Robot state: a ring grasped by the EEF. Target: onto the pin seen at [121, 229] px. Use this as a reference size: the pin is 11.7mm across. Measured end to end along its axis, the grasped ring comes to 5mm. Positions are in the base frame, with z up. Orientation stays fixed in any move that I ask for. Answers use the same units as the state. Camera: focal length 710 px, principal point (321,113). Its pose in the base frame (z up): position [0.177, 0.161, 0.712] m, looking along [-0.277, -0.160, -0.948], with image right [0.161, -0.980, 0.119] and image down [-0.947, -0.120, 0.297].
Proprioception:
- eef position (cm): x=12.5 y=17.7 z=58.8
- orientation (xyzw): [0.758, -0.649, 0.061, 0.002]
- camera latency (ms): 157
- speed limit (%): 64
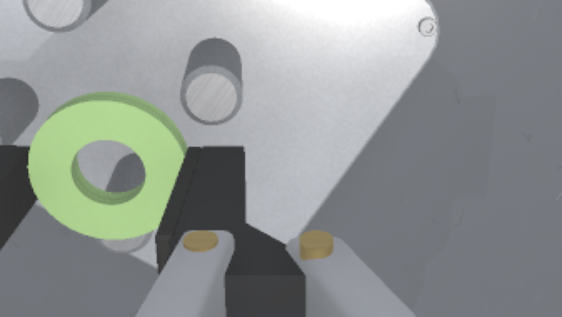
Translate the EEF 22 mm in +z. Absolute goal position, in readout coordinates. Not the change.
x=12.5 y=17.7 z=61.0
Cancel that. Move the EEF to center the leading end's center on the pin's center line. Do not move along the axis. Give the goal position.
x=11.0 y=17.5 z=58.8
